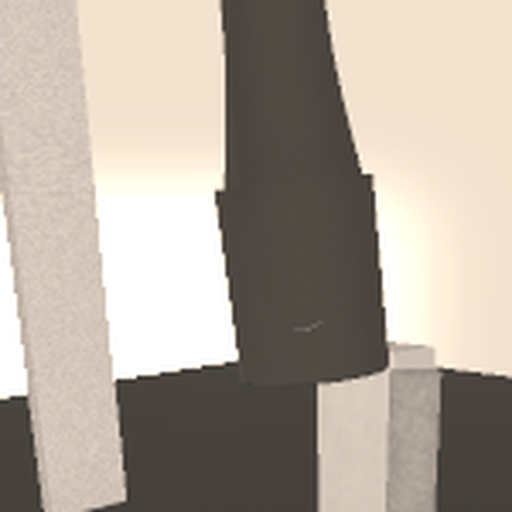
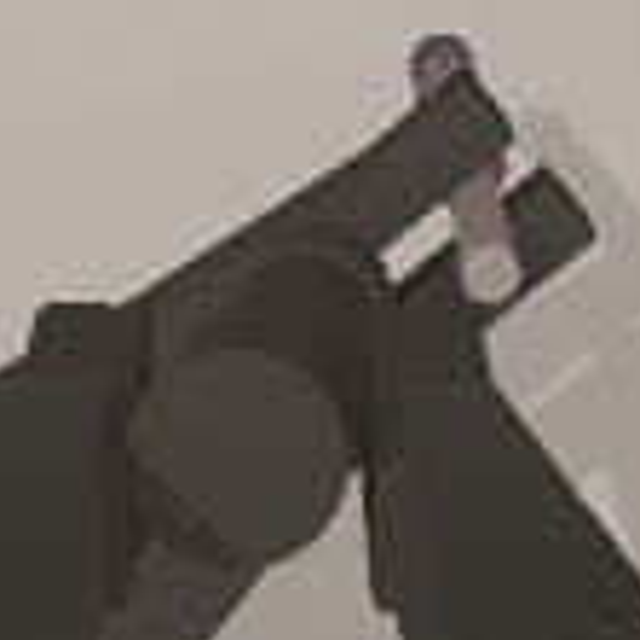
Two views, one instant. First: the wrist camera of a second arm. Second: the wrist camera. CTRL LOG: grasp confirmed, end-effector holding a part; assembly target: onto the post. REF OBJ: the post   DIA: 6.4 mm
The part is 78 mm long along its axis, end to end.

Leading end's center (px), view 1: (315, 375)
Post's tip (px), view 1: (415, 372)
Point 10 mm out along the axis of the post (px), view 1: (418, 285)
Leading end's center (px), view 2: (317, 296)
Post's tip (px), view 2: (491, 274)
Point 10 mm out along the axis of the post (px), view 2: (497, 298)
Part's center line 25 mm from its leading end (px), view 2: (298, 334)
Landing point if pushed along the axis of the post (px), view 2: (318, 291)
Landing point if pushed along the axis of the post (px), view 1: (315, 392)

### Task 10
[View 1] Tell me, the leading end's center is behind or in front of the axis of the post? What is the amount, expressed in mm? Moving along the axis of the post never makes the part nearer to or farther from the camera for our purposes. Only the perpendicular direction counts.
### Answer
In front, 15.3 mm

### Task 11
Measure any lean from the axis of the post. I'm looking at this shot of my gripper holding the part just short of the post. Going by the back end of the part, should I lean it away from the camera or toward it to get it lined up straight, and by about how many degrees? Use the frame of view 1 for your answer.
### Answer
Toward the camera, 2°

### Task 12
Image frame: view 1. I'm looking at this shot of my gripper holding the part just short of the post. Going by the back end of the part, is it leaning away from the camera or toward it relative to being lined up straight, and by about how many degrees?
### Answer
Away from the camera, 2°

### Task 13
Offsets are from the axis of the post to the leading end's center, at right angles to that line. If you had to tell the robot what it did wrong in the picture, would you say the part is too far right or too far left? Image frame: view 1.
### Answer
I'd say it's too far left.

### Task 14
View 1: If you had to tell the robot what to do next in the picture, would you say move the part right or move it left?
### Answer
I'd say move it right.

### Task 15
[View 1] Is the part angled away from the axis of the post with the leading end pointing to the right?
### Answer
Yes

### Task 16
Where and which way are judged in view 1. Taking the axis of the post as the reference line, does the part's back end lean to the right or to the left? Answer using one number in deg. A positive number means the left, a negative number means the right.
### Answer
7

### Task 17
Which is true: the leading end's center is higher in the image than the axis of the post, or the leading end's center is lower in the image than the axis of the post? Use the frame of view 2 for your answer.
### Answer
Lower

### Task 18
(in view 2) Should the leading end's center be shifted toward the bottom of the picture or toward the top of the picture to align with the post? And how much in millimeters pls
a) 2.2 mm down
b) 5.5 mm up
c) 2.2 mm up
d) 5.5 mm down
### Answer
c
